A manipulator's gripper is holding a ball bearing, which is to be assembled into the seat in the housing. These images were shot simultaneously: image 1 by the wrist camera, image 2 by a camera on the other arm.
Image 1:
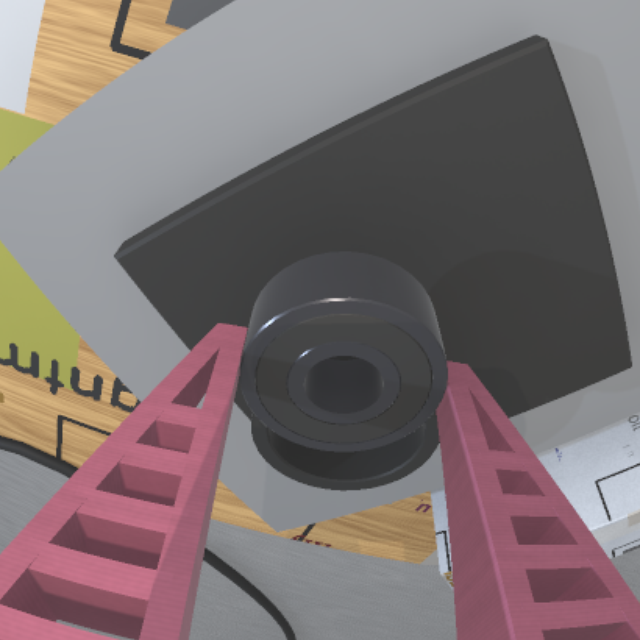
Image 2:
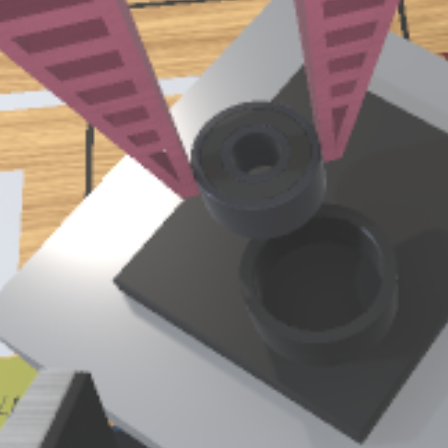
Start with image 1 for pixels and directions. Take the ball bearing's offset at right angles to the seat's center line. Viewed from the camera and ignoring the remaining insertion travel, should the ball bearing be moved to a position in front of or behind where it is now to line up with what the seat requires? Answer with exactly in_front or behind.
behind
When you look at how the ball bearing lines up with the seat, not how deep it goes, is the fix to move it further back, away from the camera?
Yes
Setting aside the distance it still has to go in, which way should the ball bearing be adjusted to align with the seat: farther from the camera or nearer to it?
Farther
